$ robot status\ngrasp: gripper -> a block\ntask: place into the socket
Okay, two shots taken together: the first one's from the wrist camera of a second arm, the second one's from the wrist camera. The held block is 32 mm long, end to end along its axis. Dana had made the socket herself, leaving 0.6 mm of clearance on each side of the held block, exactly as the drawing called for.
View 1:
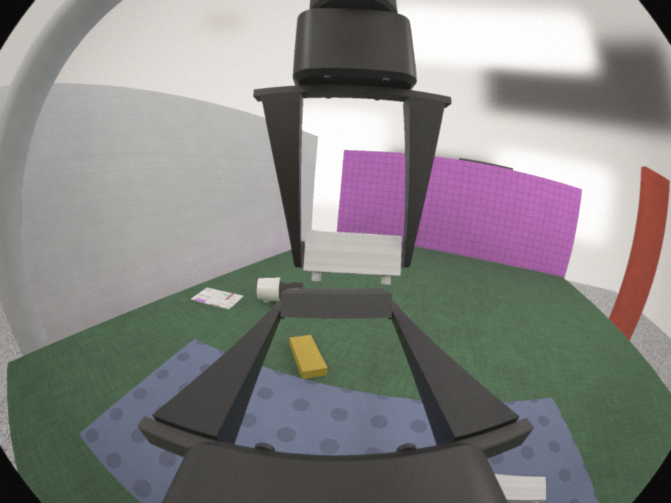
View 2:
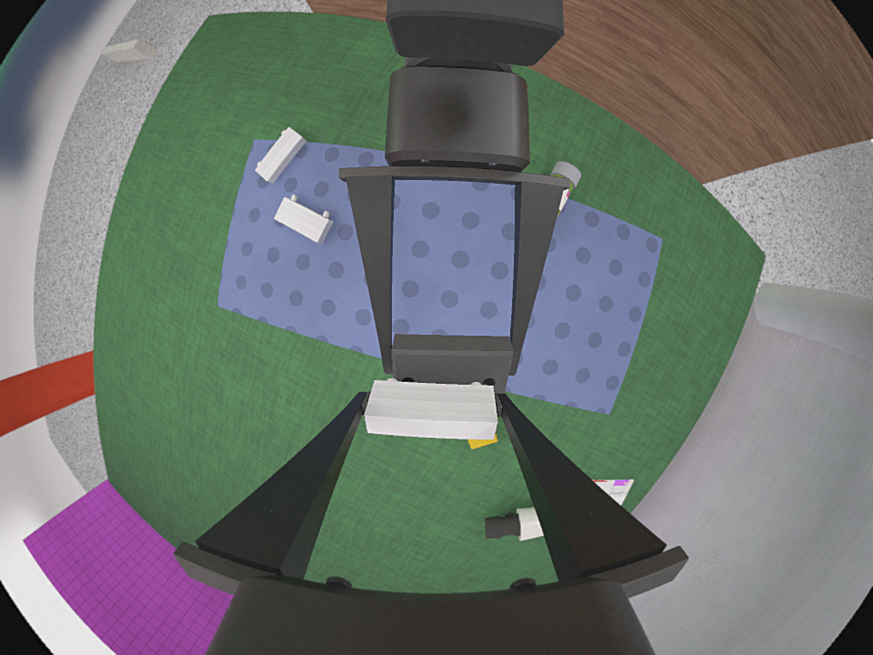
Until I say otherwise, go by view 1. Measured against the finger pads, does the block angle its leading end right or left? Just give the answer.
left
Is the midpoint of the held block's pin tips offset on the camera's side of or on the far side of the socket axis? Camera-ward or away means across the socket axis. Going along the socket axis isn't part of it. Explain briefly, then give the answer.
View 1: leading end at [351, 283], socket at [338, 289]
View 2: leading end at [434, 384], socket at [448, 382]
Let g be the gap along the axis, d the offset away from view 1's camera, and s the offset to the right in view 1
s ≈ 8.4 mm
In view 1 it looks 3.8 mm out along the axis: 1.0 g + 0.04 d = 3.8
In view 2 it looks 0.3 mm out along the axis: 0.68 g + 0.73 d - 0.09 s = 0.3
Solving: g = 3.9 mm, d = -2.2 mm
=> camera's side
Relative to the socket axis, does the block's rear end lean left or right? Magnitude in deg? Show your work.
Leading end at [351, 283]
30 mm back along its center line: [353, 237]
If it were straight, that would be at [351, 237]
The difference has a component of 2.4 px right
At about 1.52 px/mm, that's 2.4 / 1.52 = 1.6 mm
Its rear end leans asin(1.6 / 30) = 3° that way, so its leading end points left
=> right, 3 degrees
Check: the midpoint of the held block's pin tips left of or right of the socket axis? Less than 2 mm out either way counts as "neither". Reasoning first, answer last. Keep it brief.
Leading end at [351, 283], socket at [338, 289]
Gap along the axis ≈ 3.9 mm
Pushed straight in, it lands at [351, 289]
Its miss has a component of 12.9 px right
Scale that way ≈ 1.53 px/mm
Offset = 12.9 / 1.53 = 8.4 mm
=> right
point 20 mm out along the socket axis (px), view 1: [338, 259]
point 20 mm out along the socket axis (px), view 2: [450, 409]
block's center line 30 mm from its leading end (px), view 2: [430, 426]
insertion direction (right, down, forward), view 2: [-0.01, -0.53, 0.85]
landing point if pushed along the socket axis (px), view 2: [434, 379]
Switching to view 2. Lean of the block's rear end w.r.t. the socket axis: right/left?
left
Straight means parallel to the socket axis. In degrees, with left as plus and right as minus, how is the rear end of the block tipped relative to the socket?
+3°
